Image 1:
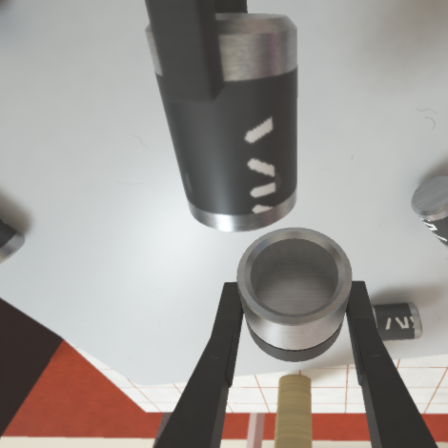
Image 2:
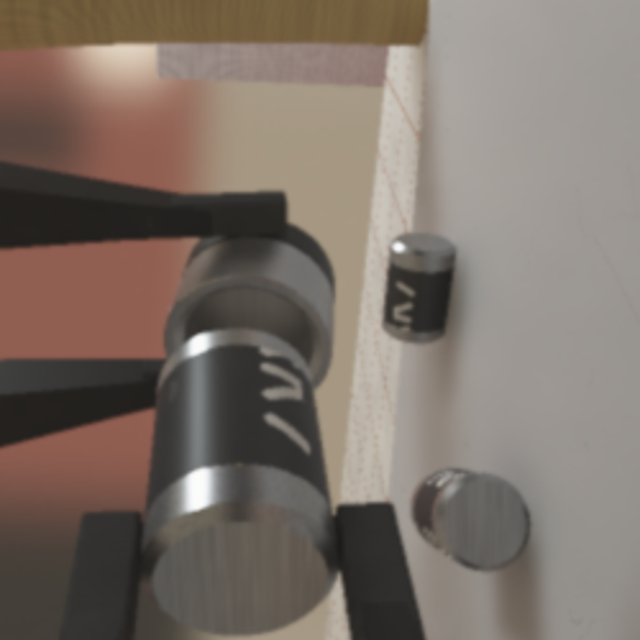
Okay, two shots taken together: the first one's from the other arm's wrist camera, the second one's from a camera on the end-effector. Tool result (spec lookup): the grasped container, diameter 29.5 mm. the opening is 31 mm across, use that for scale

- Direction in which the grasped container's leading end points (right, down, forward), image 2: [-0.04, -0.53, 0.85]
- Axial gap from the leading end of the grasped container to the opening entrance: 30.3 mm
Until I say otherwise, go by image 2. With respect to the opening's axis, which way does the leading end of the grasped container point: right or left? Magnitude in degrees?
7.9° left
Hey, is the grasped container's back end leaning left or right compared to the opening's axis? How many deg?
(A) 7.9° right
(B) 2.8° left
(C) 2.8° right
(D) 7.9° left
A
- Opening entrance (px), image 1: (294, 268)
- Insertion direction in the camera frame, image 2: [0.10, -0.53, 0.84]
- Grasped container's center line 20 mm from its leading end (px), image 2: (237, 459)
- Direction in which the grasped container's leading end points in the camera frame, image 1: [0.00, 0.83, 0.56]
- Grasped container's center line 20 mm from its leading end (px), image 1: (236, 135)
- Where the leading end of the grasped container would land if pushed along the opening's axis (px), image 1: (254, 266)
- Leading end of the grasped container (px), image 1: (244, 202)
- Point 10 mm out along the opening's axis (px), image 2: (242, 375)
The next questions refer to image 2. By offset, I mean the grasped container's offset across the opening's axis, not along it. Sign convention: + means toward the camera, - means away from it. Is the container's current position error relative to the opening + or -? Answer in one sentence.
The error is +.
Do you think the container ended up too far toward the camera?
Yes
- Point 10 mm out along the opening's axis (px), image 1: (294, 250)
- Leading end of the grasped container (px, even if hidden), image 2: (235, 385)
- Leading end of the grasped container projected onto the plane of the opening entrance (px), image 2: (252, 299)
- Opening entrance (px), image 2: (247, 348)
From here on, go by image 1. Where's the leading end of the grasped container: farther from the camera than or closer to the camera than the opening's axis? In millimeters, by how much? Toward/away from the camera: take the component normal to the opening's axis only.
2.8 mm farther
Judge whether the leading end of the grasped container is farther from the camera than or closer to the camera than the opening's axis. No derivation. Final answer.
Farther
